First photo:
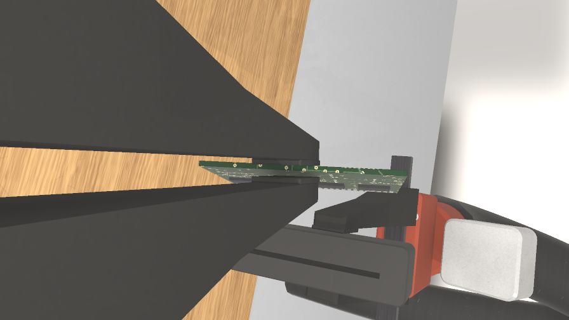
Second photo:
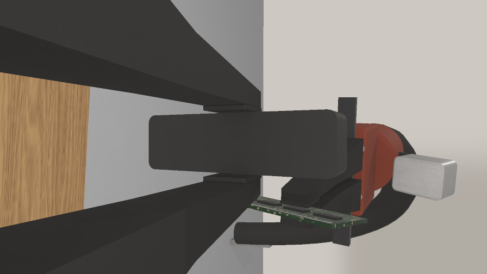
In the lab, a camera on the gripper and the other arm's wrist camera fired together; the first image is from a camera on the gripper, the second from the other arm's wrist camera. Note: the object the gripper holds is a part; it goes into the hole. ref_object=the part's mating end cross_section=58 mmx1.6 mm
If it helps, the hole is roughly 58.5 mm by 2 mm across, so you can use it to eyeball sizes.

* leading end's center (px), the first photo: (312, 186)
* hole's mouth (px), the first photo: (301, 260)
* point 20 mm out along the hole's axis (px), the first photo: (279, 267)
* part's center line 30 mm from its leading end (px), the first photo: (299, 170)
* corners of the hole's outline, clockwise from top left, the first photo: (237, 245), (378, 273), (377, 278), (236, 250)
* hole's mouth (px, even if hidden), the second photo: (243, 139)
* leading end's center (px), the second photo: (264, 210)
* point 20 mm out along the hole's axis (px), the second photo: (264, 139)
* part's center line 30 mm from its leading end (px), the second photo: (302, 207)
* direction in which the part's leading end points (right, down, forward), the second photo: [-0.64, -0.13, -0.76]
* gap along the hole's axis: 9.3 mm
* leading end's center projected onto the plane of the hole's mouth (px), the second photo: (254, 214)
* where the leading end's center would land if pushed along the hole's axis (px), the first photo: (321, 187)

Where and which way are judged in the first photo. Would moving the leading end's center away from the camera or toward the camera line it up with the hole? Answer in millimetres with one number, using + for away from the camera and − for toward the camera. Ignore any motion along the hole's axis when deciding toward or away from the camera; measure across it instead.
+11.0

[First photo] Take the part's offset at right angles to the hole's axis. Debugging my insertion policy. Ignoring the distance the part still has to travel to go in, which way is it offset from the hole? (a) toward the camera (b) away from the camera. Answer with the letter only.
a

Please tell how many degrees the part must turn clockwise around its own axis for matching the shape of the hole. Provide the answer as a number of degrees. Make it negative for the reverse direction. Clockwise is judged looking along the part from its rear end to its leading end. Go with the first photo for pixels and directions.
+4

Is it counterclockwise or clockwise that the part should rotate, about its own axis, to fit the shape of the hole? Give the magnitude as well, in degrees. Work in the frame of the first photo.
clockwise, 4°

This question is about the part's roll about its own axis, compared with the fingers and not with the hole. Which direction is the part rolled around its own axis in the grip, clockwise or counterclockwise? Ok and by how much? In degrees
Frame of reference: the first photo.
clockwise, 1°

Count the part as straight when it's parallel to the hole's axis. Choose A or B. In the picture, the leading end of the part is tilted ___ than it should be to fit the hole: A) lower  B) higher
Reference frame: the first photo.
A

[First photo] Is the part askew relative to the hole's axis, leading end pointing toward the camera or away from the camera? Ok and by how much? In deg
away, 14°

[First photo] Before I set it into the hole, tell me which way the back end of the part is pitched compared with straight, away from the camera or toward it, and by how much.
Toward the camera by 14°
